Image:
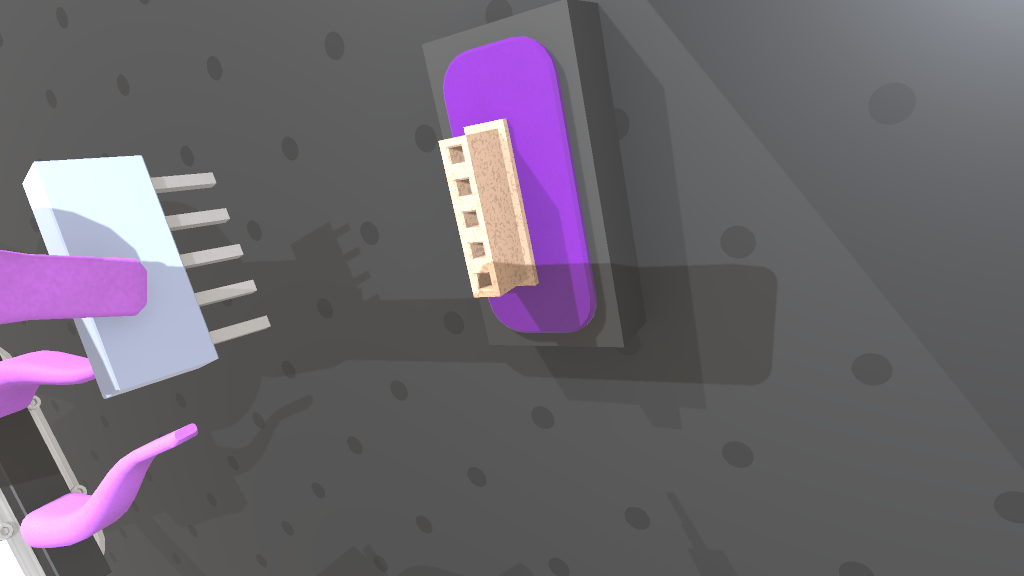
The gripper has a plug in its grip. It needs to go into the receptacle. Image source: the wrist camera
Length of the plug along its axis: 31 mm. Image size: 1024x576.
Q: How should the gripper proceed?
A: Tilt the plug's back end 7° down in the image and 6° closer to the camera, pivoting on its leading end. Roll it 16° clockwise, as seen from its back end. Shift the plug 11 mm down in the image and 26 mm closer to the camera. Then guide it straight in.
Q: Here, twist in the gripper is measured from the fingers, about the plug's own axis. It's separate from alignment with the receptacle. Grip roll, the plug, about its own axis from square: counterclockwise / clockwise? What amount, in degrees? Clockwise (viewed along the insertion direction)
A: counterclockwise, 19°
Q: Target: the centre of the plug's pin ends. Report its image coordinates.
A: (239, 251)
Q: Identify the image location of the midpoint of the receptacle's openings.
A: (470, 220)
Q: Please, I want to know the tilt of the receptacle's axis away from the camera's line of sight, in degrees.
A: 37°
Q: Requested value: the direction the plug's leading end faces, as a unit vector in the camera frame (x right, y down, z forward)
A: [0.61, -0.23, 0.76]
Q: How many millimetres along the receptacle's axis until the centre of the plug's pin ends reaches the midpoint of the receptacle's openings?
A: 45 mm
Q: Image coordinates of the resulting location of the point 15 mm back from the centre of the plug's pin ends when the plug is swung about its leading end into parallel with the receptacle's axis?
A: (172, 272)
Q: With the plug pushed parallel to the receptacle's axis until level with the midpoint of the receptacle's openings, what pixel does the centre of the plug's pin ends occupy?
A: (380, 205)
